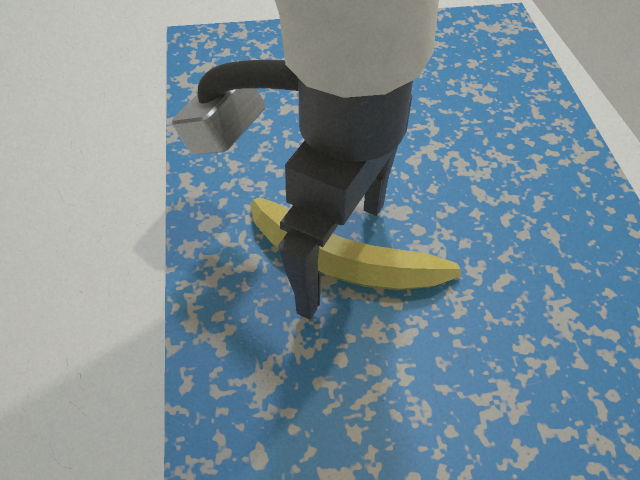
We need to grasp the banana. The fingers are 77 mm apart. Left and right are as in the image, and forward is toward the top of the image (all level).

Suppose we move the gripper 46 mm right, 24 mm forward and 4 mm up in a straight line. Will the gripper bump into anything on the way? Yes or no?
Yes
